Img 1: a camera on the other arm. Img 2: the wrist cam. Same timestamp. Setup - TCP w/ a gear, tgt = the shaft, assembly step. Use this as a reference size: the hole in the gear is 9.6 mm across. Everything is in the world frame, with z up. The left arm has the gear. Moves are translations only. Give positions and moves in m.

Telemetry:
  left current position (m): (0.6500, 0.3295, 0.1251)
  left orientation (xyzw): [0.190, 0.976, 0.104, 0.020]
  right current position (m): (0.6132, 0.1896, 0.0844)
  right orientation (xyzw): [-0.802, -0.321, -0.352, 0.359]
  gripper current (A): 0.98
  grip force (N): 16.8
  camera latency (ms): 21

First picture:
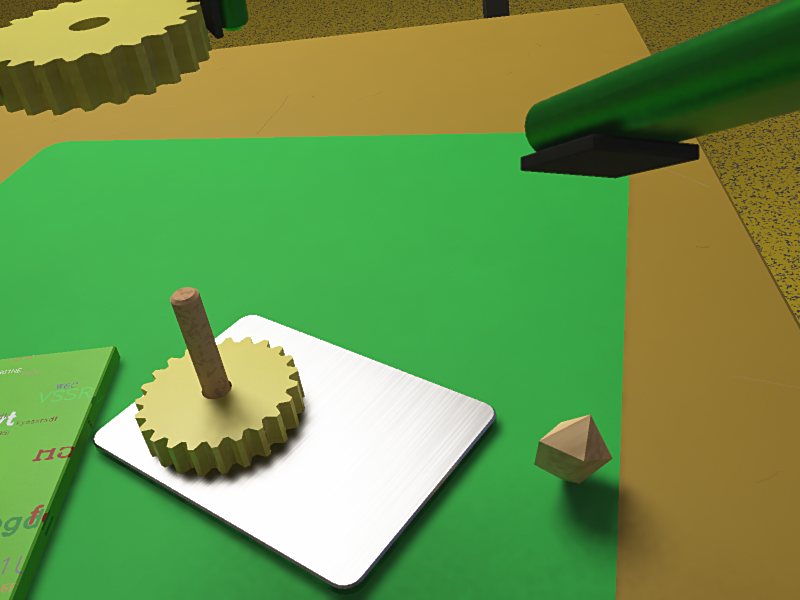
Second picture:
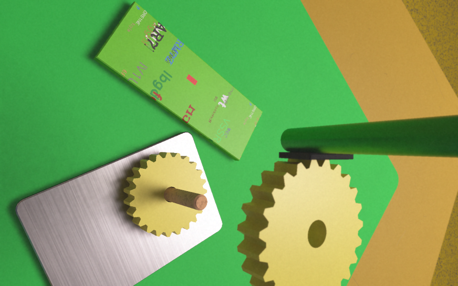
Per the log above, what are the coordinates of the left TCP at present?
(0.6500, 0.3295, 0.1251)

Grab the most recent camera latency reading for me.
21 ms

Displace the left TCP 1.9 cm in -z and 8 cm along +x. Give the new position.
(0.7300, 0.3295, 0.1061)
